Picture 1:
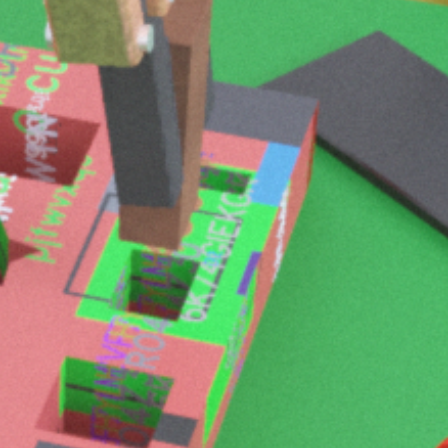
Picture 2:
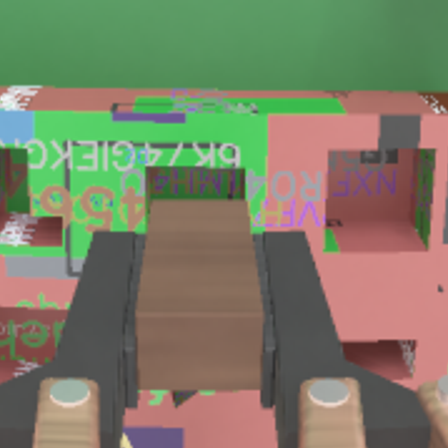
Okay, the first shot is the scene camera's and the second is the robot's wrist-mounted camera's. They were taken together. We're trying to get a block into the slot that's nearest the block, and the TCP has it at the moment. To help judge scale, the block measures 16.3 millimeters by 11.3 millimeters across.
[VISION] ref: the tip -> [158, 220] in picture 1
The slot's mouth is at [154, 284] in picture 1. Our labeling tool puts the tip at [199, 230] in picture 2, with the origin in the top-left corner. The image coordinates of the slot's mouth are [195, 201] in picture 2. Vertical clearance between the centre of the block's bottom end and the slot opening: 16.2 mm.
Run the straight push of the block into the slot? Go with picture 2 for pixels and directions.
Yes. It's lined up and straight, so guide it straight in.

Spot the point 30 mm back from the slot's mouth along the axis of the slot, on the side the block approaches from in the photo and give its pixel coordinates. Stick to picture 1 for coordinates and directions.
[161, 158]

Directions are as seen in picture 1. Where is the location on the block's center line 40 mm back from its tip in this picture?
[168, 43]

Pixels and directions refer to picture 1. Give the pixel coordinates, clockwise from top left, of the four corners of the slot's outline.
[131, 248], [201, 261], [177, 322], [106, 308]

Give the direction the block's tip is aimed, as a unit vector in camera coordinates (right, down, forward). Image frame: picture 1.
[0.03, 0.76, 0.65]

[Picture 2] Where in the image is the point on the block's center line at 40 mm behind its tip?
[199, 333]

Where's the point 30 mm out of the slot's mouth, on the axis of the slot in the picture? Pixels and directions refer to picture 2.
[194, 261]

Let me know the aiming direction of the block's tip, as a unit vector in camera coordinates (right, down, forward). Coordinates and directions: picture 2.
[0.00, -0.14, 0.99]

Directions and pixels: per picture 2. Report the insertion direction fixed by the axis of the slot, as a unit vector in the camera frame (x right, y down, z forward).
[0.00, -0.14, 0.99]

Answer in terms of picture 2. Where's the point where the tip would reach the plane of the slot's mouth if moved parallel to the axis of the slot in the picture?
[199, 200]

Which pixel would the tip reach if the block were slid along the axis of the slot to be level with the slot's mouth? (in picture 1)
[154, 287]
